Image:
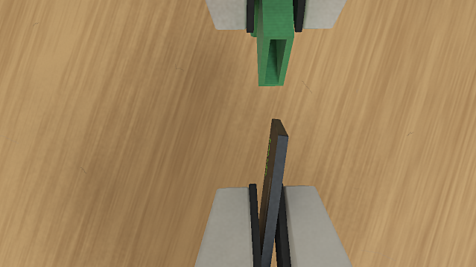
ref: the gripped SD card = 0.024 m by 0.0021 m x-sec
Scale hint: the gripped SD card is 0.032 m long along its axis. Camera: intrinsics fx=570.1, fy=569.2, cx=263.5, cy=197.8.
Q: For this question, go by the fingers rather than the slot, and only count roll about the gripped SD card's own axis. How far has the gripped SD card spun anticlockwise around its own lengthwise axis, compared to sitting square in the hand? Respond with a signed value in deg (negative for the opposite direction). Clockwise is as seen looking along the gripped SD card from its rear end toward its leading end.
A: 1
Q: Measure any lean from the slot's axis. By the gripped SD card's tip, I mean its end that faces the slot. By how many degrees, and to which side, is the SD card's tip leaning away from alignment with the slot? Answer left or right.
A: 10 degrees, right
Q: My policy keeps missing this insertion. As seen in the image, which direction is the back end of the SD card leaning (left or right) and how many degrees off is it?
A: Left, 10 degrees
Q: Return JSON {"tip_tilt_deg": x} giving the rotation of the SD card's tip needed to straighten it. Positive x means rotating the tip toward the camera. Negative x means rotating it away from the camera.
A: {"tip_tilt_deg": -25}
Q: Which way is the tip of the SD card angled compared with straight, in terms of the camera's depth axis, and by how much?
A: Toward the camera, 25°
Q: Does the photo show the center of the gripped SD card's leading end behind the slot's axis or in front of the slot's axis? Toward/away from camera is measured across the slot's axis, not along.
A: In front
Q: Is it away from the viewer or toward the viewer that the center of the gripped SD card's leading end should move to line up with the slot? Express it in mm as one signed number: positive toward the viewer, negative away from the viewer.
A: -6
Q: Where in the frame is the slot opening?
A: (274, 63)
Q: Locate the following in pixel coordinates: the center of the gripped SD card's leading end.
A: (279, 126)
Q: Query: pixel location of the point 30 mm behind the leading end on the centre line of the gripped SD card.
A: (262, 255)
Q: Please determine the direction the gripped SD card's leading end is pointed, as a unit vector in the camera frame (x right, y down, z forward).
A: [0.13, -0.96, -0.26]
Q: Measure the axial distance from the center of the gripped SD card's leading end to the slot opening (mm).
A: 17 mm
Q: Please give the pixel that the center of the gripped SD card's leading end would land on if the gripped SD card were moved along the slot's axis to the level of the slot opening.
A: (276, 52)
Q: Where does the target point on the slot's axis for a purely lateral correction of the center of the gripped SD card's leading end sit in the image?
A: (277, 134)
